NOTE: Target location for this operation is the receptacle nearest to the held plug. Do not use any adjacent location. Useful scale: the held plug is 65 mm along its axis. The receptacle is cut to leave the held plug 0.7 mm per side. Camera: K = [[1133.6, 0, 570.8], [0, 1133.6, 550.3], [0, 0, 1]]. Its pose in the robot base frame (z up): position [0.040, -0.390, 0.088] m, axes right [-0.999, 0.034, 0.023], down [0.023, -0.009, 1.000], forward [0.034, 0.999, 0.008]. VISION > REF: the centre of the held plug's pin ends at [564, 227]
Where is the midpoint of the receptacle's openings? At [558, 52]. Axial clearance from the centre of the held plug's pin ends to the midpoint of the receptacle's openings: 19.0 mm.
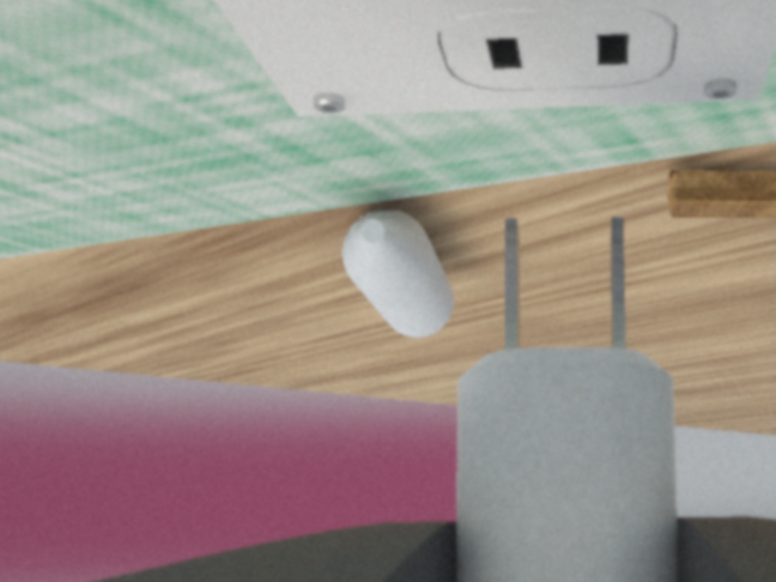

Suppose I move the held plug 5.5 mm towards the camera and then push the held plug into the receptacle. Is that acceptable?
Not yet. Tilt the held plug's back end 10° away from the camera, pivoting on its tip. Then make that move, and guide it straight in.
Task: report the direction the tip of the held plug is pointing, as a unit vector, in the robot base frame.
[-0.01, 0.17, -0.99]
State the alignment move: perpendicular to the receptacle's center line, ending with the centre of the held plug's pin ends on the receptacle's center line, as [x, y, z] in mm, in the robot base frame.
[0.0, -5.5, 0.0]
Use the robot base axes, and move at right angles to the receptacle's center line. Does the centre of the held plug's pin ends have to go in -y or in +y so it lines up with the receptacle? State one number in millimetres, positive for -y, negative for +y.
5.5
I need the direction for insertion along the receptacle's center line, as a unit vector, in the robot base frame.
[0.00, 0.00, -1.00]
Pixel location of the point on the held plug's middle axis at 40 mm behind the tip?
[567, 550]
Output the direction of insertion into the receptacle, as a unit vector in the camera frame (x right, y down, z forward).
[-0.02, -1.00, -0.01]
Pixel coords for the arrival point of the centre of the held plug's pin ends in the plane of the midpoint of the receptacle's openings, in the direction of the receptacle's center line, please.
[561, 71]
